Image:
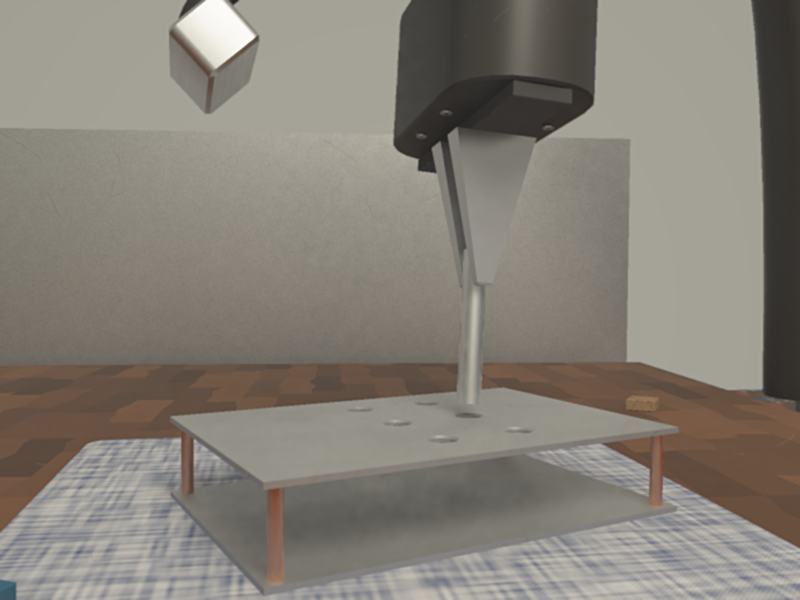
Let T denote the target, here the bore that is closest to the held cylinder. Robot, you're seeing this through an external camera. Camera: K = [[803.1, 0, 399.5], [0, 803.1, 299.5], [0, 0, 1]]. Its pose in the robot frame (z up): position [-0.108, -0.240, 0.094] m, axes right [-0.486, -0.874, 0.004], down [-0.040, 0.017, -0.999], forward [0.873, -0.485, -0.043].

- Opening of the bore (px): [468, 415]
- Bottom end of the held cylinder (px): [468, 403]
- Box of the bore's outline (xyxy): [455, 413, 480, 417]
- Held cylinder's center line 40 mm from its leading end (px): [473, 306]
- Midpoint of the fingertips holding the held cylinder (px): [475, 287]
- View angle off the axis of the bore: 79 degrees
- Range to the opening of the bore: 33.2 cm
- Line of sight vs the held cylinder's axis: 88 degrees
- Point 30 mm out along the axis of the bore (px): [468, 342]
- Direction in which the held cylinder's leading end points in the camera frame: [-0.06, 0.99, -0.09]
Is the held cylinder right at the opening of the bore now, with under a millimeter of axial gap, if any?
No
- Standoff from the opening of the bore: 4.9 mm
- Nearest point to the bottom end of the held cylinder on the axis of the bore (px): [468, 403]
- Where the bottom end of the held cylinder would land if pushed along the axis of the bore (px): [468, 415]
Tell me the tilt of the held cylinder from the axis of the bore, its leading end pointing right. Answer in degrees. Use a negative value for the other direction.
-2
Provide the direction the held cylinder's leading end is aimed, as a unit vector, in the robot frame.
[-0.09, 0.11, -0.99]
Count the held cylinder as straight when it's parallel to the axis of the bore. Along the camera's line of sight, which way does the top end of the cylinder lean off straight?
Away from the camera
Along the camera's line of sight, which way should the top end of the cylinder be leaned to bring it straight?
Toward the camera
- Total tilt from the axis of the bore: 8 degrees
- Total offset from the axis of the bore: 0.0 mm
